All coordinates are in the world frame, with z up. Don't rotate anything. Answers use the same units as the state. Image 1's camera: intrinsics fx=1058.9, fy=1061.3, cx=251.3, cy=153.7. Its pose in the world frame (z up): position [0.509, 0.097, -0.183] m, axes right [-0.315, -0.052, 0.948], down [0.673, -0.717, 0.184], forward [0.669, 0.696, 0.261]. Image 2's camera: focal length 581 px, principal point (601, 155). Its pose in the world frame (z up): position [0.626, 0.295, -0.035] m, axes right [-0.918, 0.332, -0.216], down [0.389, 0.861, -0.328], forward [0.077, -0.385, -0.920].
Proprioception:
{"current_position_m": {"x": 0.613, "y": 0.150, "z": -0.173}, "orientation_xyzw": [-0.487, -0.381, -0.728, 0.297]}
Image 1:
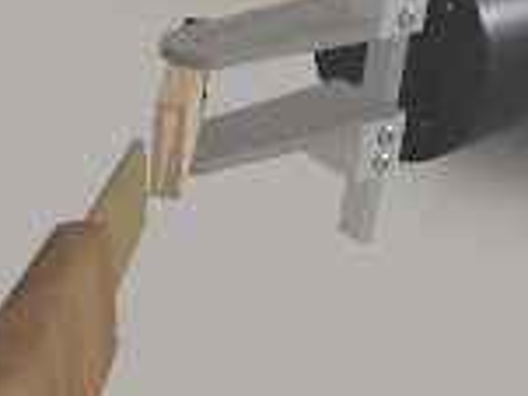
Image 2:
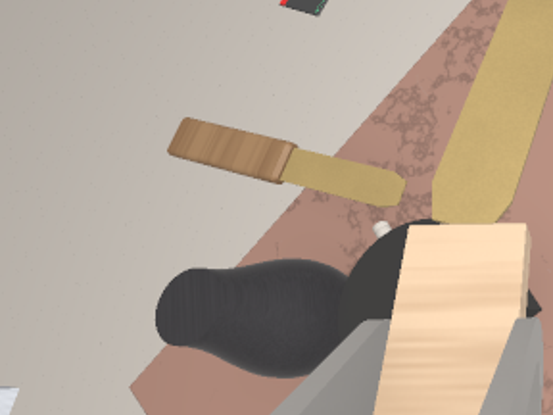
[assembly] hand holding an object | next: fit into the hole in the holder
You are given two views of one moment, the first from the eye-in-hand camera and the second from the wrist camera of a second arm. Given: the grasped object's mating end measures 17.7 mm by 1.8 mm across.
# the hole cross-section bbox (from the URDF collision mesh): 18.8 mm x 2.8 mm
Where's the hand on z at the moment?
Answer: -0.173
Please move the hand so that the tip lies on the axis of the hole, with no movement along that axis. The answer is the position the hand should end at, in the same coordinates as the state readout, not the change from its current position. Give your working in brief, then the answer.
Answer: Now at {"x": 0.613, "y": 0.150, "z": -0.173}
Move by {"x": -0.005, "y": 0.001, "z": 0.004}
x: 0.613 - 0.005 = 0.608
y: 0.150 + 0.001 = 0.151
z: -0.173 + 0.004 = -0.169
Final answer: {"x": 0.608, "y": 0.151, "z": -0.169}
